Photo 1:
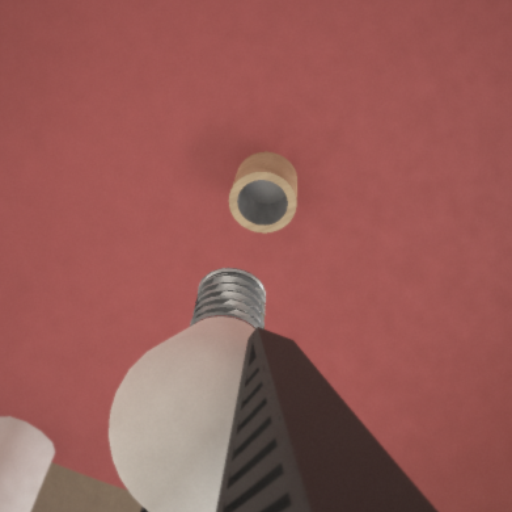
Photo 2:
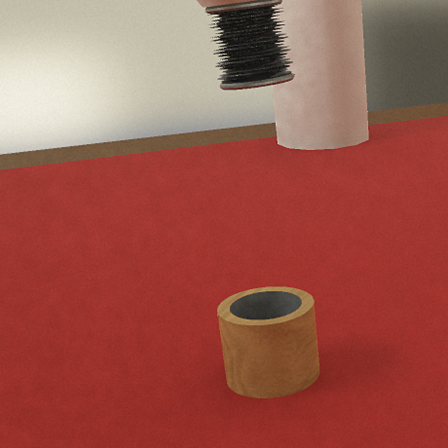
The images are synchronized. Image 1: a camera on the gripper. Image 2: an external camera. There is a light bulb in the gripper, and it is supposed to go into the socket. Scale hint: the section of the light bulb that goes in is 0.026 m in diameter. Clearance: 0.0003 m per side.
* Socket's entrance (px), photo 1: (262, 203)
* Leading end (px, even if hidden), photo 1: (232, 292)
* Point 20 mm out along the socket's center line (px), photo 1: (259, 221)
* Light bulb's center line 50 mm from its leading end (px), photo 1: (216, 403)
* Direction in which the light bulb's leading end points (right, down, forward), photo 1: [0.06, -0.61, 0.79]
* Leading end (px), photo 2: (257, 84)
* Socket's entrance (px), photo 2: (265, 304)
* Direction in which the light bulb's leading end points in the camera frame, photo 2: [0.12, 0.93, 0.35]
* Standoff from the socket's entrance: 79.9 mm
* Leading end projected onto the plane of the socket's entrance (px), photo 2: (279, 303)
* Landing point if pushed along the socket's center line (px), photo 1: (253, 198)
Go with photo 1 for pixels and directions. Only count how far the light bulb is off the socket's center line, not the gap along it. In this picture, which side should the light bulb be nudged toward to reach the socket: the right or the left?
It should be nudged toward the right.
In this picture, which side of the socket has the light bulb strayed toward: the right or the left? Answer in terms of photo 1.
It has strayed toward the left.
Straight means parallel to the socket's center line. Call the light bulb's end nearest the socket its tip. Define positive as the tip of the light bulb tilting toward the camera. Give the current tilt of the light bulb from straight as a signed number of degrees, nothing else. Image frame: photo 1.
4
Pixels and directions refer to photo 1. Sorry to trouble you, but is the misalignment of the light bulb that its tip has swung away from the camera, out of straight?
No
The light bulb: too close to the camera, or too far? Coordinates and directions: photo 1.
Too close
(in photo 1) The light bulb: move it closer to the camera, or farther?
Farther
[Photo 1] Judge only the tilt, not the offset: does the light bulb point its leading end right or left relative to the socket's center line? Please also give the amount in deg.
Left, 3°
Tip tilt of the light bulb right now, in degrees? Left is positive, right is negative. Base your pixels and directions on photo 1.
+3°
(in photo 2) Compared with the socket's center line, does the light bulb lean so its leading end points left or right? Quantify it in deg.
Right, 4°
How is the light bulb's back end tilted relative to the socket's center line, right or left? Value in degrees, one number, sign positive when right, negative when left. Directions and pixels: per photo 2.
-4
